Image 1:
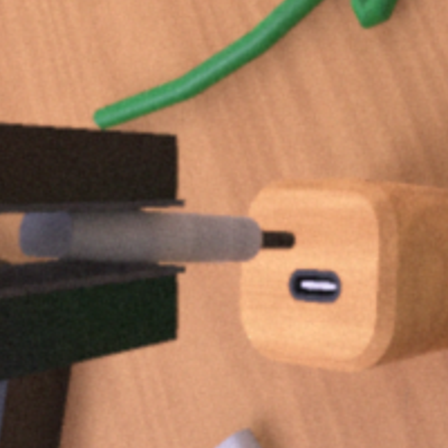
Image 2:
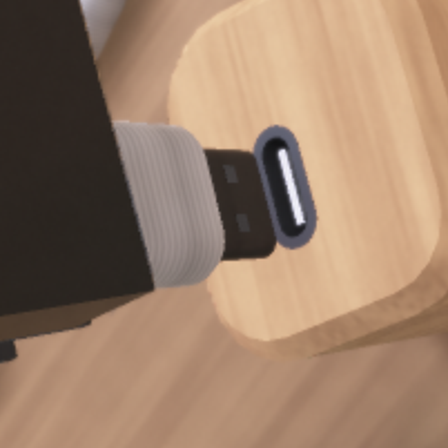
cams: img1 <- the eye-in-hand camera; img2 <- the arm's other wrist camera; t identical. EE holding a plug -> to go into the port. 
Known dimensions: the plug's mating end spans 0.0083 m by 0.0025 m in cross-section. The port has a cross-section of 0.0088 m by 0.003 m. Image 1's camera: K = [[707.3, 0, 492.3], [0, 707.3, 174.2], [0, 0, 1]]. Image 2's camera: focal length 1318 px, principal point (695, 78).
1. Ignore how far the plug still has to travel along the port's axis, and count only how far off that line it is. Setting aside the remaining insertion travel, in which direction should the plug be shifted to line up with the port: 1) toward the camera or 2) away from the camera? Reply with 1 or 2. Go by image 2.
2

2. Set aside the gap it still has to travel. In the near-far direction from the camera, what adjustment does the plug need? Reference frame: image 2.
Move it farther from the camera.

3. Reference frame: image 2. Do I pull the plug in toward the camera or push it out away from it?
Push it out away from the camera, 7.9 mm.

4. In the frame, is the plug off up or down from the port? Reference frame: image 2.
down

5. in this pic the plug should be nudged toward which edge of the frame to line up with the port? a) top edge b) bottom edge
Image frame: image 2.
a

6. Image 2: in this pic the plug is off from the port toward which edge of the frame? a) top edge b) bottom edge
b
